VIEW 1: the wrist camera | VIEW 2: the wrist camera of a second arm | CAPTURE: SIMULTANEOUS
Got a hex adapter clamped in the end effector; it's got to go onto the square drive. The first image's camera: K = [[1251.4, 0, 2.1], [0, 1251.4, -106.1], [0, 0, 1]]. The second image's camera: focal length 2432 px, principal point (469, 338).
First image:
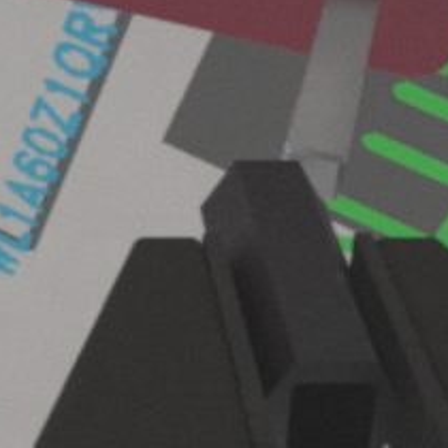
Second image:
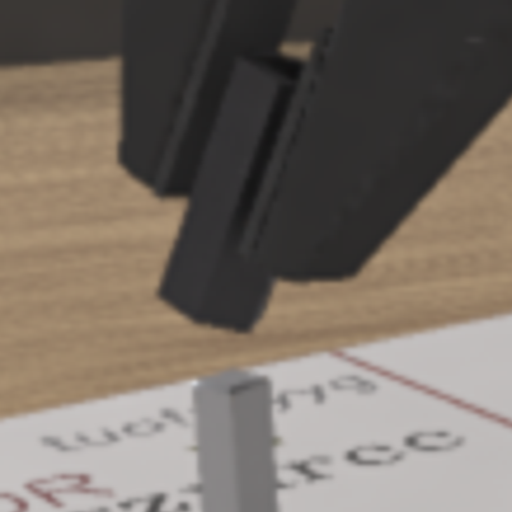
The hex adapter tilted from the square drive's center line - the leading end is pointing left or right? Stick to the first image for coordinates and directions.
Left
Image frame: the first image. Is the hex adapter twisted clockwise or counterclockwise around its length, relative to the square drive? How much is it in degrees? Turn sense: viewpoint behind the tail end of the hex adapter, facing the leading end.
Counterclockwise, 3°
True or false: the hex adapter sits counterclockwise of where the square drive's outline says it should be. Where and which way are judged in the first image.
True.
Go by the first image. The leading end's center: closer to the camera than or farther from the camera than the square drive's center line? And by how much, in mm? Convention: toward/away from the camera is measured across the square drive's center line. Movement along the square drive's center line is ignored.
Closer, 0.7 mm
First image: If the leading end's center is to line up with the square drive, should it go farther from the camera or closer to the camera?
Farther
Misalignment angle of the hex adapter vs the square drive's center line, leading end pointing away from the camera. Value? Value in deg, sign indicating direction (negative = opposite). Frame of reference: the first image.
12
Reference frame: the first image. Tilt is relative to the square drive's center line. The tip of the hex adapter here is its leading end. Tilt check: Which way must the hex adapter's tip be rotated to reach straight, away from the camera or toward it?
The tip must be rotated 12° toward the camera.
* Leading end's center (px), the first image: (261, 205)
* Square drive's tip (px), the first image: (310, 175)
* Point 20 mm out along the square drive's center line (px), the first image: (276, 320)
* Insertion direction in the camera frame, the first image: [0.36, -0.49, 0.80]
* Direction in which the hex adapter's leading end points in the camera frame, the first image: [0.00, -0.36, 0.93]
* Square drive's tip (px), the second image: (231, 377)
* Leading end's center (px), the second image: (209, 308)
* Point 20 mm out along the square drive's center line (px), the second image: (220, 197)
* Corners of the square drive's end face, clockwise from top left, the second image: (196, 379), (232, 368), (266, 376), (230, 387)
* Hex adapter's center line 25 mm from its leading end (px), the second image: (283, 100)
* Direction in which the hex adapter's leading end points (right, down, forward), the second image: [-0.35, 0.87, 0.34]
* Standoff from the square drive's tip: 7.0 mm
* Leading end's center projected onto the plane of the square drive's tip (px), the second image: (213, 370)
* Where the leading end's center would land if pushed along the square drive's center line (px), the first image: (274, 159)
